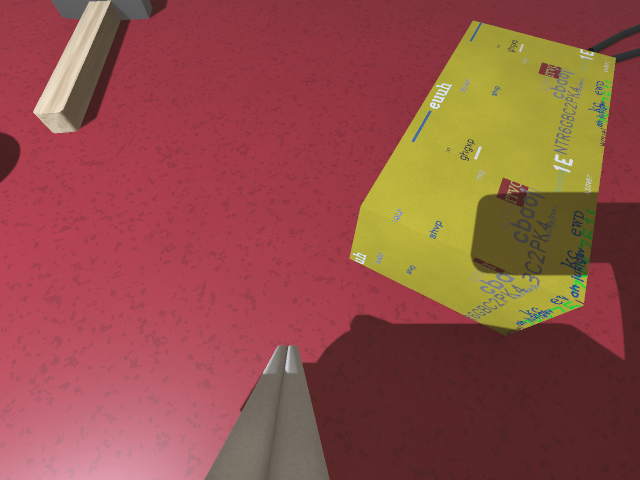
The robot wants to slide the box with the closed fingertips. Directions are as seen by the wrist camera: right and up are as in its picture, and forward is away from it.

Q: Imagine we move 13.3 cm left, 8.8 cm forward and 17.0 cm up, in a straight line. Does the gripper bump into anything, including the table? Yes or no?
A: No

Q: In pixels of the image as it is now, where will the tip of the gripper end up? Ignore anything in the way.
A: (94, 32)
